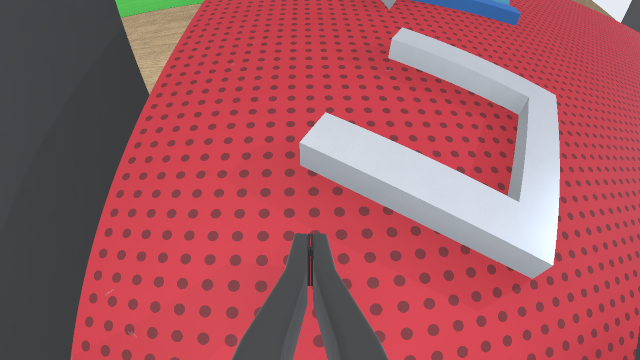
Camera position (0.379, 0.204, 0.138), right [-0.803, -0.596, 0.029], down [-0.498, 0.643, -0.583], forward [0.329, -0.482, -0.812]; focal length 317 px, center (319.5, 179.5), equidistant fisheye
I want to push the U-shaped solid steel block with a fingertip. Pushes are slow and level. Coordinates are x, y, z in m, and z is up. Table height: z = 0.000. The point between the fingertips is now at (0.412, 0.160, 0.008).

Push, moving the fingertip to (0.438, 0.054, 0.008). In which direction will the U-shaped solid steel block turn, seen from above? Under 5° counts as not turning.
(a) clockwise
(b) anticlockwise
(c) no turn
a

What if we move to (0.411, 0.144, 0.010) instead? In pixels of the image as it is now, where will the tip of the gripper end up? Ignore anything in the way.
(333, 225)
